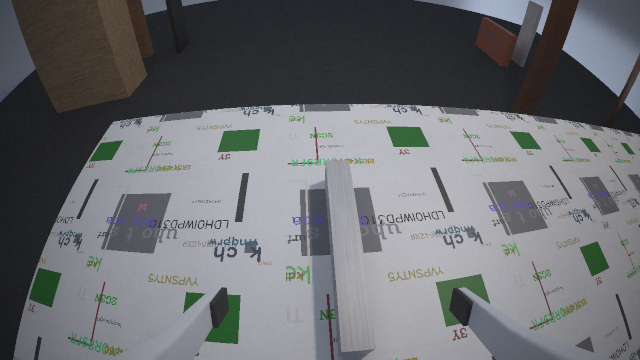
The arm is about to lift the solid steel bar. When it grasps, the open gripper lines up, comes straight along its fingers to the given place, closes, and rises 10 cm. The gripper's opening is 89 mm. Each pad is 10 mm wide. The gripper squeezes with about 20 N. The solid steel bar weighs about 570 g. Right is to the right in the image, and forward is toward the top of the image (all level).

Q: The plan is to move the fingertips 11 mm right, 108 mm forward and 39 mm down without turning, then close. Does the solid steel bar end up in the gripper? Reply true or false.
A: false

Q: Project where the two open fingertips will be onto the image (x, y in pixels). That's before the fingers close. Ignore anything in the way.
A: (284, 169) and (405, 172)

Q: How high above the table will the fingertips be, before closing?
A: 45 mm

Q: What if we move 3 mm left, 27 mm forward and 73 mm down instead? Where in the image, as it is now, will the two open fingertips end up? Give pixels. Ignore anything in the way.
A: (258, 293) and (393, 295)

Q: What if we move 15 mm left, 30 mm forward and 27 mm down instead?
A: (222, 259) and (392, 264)

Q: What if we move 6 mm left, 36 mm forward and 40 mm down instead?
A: (246, 260) and (401, 263)

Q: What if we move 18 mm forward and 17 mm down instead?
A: (243, 274) and (429, 275)

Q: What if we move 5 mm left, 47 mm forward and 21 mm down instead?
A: (243, 227) and (407, 230)

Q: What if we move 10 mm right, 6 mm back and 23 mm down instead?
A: (261, 328) and (450, 323)

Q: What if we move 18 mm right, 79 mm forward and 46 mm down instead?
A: (291, 206) and (420, 208)
